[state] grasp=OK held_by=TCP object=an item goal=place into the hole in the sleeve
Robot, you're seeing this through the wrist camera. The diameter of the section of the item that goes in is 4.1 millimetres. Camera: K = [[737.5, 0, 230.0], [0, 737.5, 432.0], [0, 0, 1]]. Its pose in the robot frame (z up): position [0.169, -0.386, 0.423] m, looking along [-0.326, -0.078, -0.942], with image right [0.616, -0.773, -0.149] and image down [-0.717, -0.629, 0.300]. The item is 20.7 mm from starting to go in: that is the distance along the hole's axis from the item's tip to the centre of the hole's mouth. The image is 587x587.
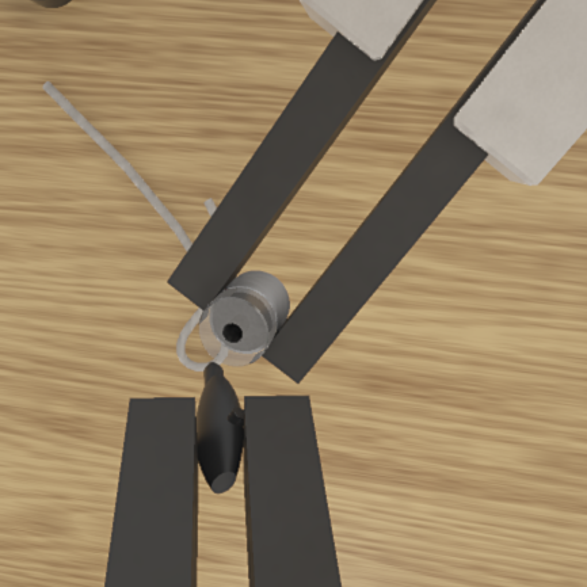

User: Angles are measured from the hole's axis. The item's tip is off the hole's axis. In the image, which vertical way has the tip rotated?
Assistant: Up
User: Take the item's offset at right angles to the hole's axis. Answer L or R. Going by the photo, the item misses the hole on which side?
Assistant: R
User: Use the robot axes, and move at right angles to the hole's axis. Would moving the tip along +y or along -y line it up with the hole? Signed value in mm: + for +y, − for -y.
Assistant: 1
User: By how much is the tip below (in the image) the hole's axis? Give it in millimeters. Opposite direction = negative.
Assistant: -1
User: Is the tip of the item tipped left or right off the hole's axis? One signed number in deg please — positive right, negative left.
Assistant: -20.2
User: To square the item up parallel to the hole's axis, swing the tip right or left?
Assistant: right
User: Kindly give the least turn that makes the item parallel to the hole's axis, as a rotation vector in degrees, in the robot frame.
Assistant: [-23, -2, -5]
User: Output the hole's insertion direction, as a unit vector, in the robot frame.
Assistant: [0.22, 0.00, -0.97]
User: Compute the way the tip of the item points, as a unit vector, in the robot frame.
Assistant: [0.17, 0.40, -0.90]
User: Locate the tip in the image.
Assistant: x=212, y=365
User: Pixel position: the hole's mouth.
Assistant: x=232, y=333
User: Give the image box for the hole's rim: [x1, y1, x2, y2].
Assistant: [223, 323, 242, 342]
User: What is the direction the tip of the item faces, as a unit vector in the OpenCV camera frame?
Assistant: [-0.07, -0.65, 0.76]
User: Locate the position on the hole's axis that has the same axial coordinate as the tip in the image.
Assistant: x=204, y=366
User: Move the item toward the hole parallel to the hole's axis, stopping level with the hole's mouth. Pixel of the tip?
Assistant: x=240, y=331
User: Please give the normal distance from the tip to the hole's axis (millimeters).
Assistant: 2 mm
